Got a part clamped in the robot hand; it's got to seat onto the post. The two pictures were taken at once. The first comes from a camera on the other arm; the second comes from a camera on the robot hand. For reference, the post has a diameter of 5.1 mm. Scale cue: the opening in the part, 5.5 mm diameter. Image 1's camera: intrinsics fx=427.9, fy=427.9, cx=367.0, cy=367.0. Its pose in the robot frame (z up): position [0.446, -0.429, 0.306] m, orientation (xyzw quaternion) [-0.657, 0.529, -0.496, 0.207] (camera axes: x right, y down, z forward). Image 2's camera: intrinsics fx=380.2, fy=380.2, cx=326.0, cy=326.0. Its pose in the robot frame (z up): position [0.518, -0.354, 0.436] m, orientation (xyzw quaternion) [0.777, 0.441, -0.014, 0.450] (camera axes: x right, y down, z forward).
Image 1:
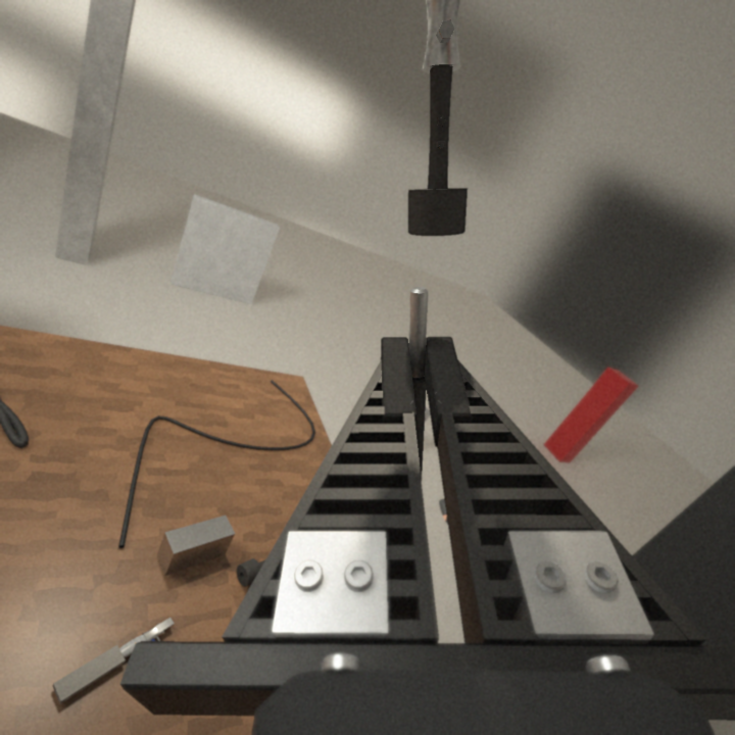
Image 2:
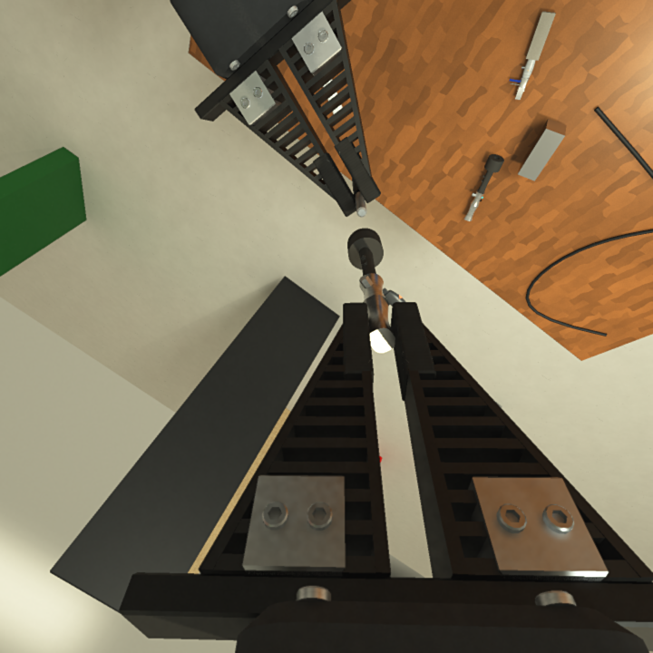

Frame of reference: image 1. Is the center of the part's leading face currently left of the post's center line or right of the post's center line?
Right

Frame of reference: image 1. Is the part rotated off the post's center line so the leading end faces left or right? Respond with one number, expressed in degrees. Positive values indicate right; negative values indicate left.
+1

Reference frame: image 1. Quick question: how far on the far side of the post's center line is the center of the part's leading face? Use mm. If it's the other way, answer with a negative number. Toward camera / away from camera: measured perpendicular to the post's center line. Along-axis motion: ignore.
+10

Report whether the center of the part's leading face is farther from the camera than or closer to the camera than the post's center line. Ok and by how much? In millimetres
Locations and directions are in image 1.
10 mm farther
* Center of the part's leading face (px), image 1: (436, 232)
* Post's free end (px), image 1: (419, 288)
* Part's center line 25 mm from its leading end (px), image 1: (439, 133)
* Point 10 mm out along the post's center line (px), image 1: (420, 251)
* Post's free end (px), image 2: (361, 212)
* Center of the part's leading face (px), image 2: (363, 243)
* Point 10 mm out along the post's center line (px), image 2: (362, 219)
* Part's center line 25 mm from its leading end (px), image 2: (368, 267)
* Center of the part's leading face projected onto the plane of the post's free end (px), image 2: (362, 233)
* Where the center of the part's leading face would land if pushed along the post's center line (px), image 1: (433, 280)

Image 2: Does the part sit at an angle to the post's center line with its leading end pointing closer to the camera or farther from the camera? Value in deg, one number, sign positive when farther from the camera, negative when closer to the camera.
0
